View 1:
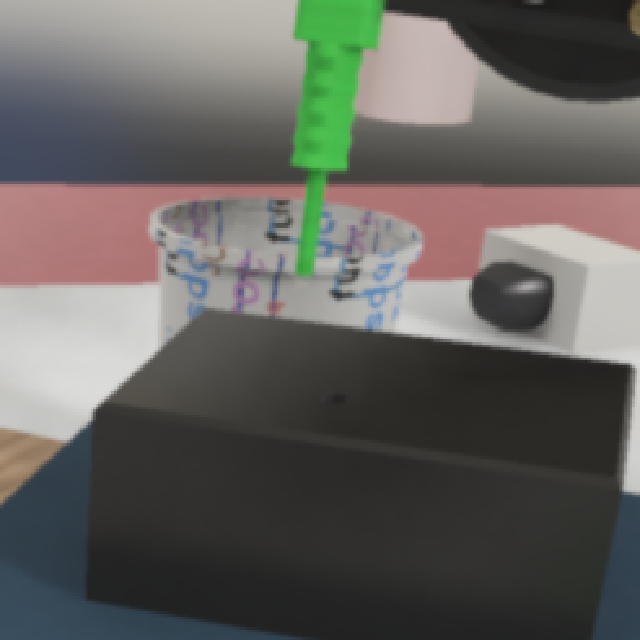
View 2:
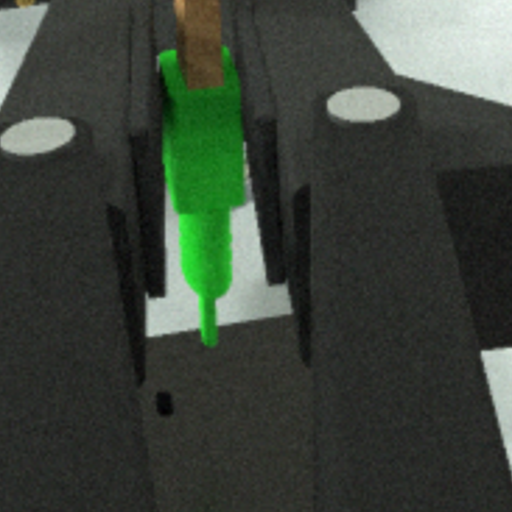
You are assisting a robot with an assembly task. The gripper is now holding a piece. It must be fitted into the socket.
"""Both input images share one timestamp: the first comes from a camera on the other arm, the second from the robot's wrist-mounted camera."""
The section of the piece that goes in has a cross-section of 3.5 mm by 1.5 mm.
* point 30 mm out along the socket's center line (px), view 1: x=370, y=76
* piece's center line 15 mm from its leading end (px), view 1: x=326, y=112

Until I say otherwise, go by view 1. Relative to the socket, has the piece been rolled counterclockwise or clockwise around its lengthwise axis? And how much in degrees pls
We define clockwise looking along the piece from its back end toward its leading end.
Unclear from this view: probably between 8° clockwise and 21° counterclockwise. I'd look again from closer, or from another side.

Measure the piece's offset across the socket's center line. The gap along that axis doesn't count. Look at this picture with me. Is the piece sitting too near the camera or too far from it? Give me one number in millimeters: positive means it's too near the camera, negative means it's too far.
-3.7 mm

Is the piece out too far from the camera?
Yes
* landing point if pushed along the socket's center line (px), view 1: x=293, y=382
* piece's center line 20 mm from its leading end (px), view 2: x=203, y=190
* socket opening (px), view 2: x=164, y=403
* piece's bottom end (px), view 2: x=208, y=334

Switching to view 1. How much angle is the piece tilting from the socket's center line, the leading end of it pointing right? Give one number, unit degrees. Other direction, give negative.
-2
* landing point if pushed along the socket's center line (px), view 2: x=211, y=414
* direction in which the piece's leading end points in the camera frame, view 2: [0.00, 0.88, 0.47]
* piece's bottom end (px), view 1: x=303, y=274

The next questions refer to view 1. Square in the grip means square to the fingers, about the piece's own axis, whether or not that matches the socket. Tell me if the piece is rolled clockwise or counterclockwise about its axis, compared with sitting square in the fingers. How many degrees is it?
Unclear from this view: probably between 4° counterclockwise and 33° counterclockwise. I'd look again from closer, or from another side.
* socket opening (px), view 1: x=334, y=396
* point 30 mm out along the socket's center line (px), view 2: x=151, y=174

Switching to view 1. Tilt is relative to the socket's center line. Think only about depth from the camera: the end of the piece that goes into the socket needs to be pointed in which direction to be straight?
Away from the camera

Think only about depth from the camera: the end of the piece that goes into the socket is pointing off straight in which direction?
Toward the camera

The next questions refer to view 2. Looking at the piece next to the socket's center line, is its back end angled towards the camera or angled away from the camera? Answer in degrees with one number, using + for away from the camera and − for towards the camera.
-8
